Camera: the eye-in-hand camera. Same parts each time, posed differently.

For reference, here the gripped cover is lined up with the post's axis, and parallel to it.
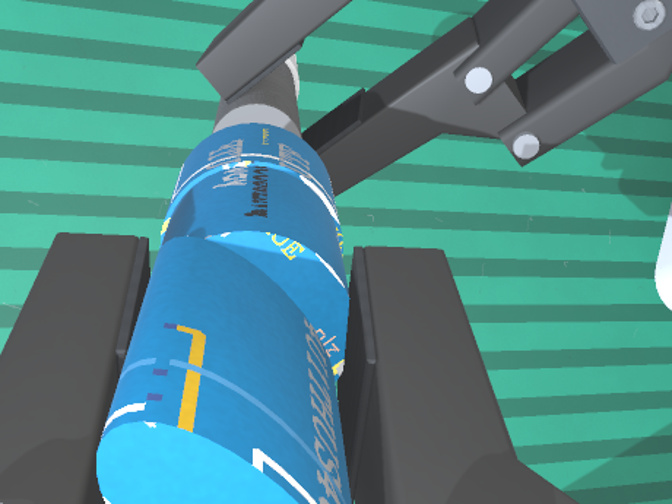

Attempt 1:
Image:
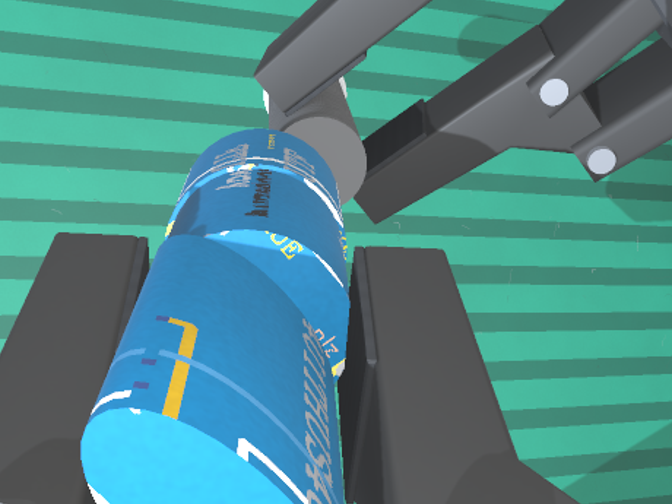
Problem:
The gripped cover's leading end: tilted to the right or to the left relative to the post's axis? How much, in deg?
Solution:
1° right

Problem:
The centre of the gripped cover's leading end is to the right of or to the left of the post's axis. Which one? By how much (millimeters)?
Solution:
9.6 mm left

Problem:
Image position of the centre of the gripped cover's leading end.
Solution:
(261, 205)

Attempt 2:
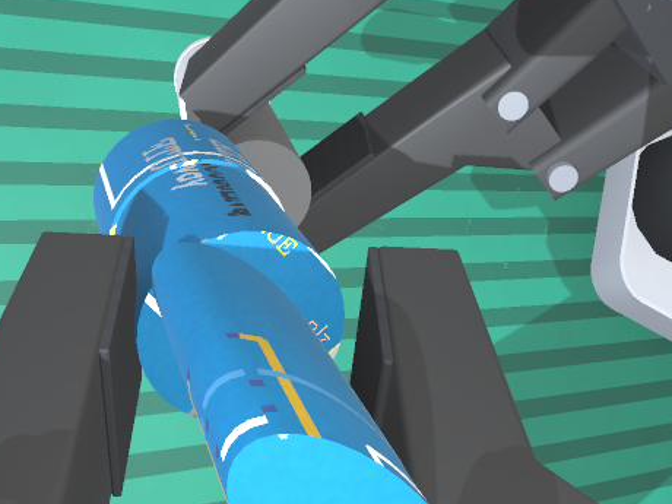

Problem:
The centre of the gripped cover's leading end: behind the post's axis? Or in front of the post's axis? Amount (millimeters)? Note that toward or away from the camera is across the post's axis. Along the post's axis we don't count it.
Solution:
3.0 mm in front

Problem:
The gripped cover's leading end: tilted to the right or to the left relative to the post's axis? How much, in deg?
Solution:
7° left

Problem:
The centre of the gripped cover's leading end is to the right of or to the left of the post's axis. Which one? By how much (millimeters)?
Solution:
12.2 mm left

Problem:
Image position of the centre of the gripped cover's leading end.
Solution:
(174, 197)

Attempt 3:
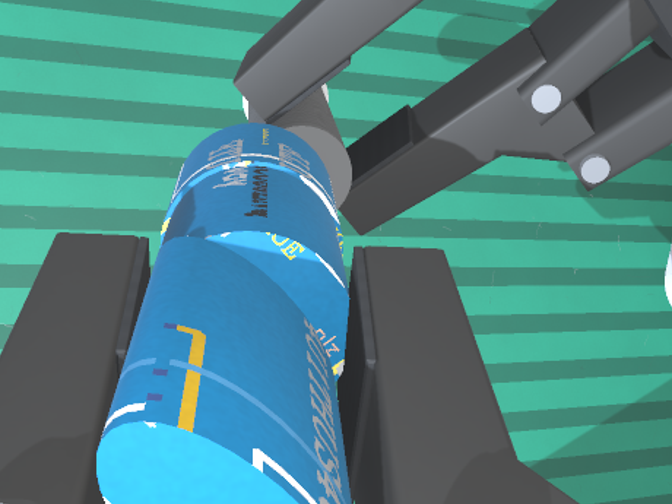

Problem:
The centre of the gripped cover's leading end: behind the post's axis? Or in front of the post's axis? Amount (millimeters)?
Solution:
1.1 mm in front

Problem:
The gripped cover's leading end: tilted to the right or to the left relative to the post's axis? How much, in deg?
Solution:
1° right

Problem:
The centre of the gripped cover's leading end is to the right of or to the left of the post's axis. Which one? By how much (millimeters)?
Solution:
7.8 mm left

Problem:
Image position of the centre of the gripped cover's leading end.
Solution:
(254, 200)

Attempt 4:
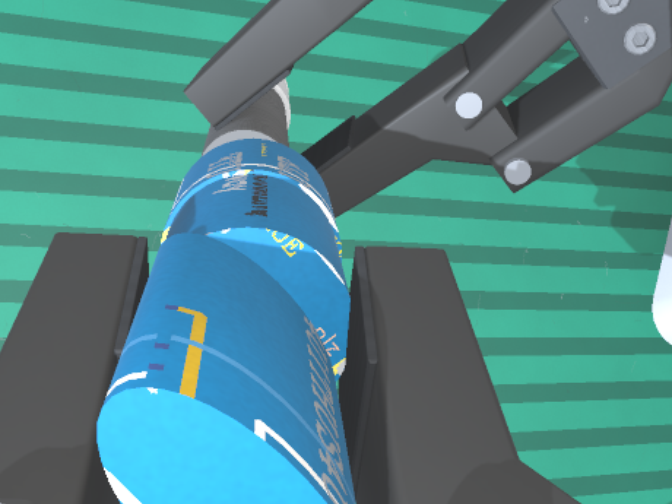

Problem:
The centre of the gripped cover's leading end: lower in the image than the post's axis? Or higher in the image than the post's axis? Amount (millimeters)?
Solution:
0.3 mm higher

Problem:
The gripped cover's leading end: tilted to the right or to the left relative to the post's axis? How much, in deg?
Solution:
0°

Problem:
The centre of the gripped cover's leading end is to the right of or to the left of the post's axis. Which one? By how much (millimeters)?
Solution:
1.8 mm right

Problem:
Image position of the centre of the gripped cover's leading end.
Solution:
(253, 215)

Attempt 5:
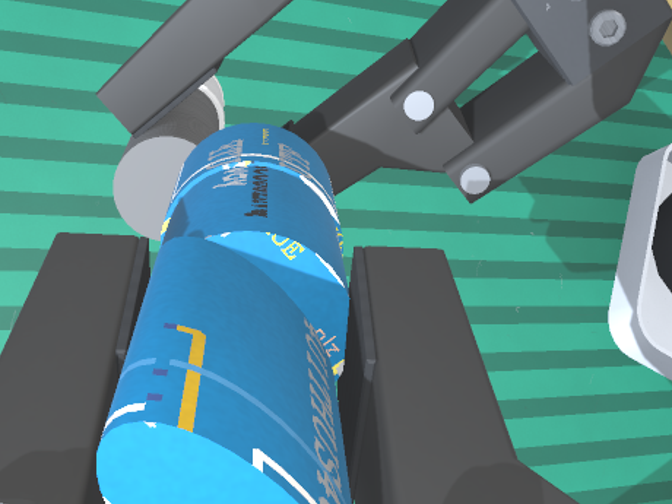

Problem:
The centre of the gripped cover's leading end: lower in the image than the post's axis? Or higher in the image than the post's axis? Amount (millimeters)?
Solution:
0.4 mm lower

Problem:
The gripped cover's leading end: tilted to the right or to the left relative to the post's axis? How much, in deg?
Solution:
3° right

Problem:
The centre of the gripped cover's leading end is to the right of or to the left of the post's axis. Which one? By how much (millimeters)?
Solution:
13.2 mm right

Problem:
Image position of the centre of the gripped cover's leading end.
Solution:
(254, 200)

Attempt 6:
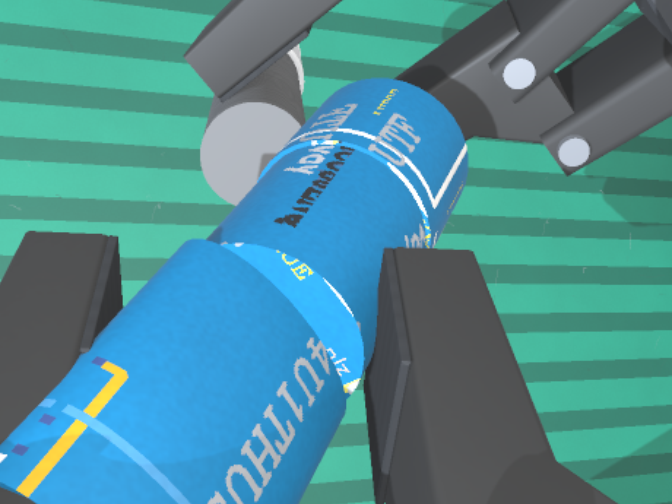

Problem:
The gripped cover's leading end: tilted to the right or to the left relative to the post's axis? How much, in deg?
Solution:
25° right

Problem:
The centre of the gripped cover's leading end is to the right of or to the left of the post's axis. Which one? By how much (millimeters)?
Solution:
19.1 mm right

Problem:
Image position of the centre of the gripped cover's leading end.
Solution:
(387, 156)

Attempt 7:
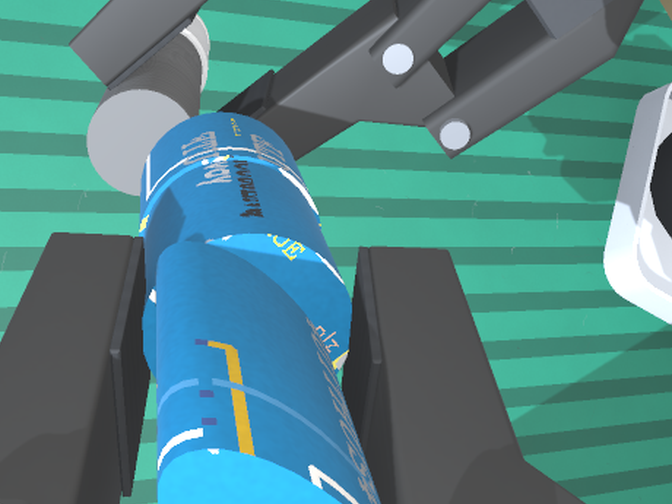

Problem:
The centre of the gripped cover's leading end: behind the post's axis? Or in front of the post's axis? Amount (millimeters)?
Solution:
3.4 mm behind

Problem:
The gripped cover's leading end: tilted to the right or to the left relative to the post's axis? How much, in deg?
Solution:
4° left

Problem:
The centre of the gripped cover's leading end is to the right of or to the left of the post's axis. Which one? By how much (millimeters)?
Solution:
12.4 mm right

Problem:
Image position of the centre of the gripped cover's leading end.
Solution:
(220, 189)
